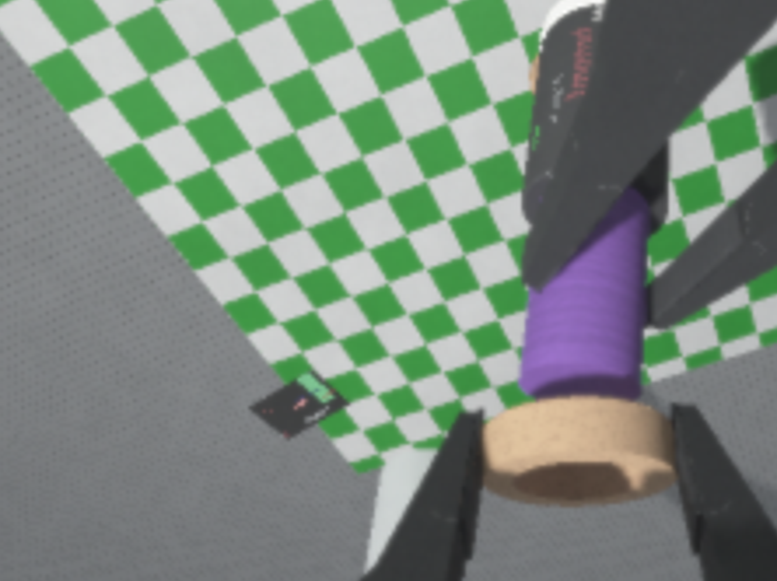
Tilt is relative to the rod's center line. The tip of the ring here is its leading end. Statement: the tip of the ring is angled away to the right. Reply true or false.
false

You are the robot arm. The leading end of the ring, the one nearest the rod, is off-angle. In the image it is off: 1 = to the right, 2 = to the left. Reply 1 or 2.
2
